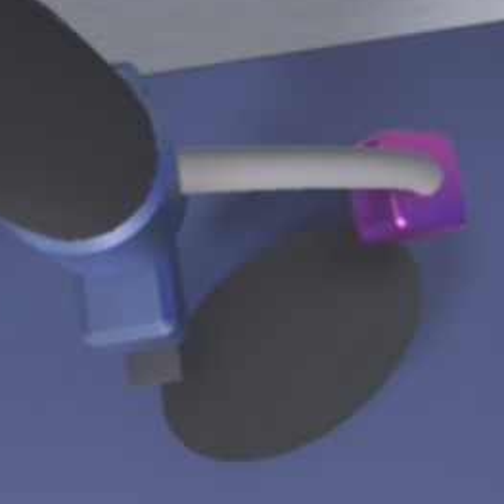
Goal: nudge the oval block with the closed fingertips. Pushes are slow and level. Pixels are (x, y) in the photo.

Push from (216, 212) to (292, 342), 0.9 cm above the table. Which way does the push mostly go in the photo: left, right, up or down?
down

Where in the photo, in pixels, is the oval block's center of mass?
(292, 343)

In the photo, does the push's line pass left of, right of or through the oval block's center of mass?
Through it

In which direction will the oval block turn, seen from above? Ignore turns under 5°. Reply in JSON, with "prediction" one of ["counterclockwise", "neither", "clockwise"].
{"prediction": "neither"}
